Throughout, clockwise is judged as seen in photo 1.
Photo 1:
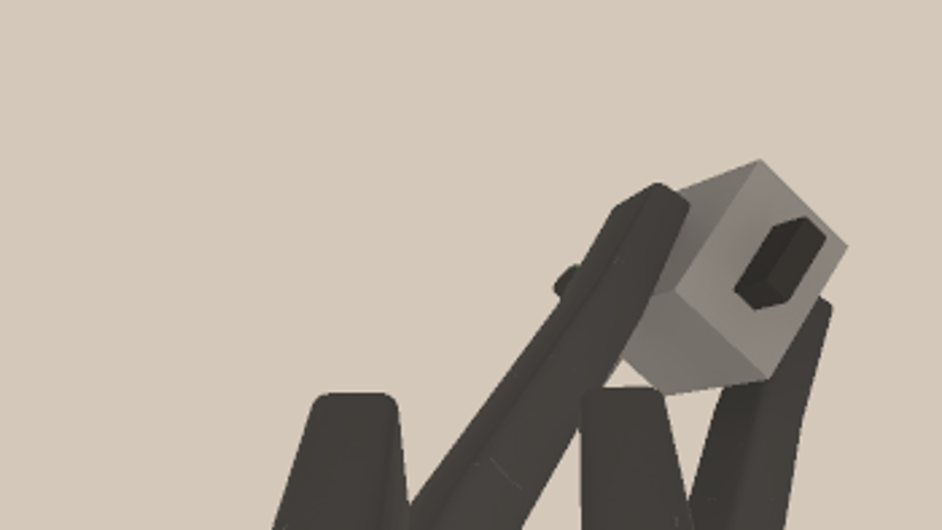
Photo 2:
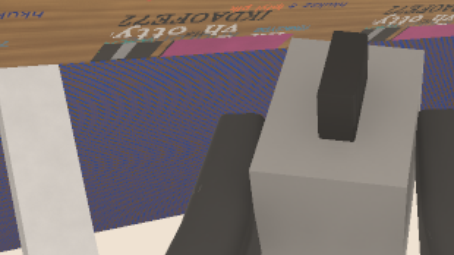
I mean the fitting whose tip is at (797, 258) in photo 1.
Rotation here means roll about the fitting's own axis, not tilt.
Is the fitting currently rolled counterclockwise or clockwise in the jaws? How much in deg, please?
Clockwise, 8 degrees
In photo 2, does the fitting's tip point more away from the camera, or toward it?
Toward
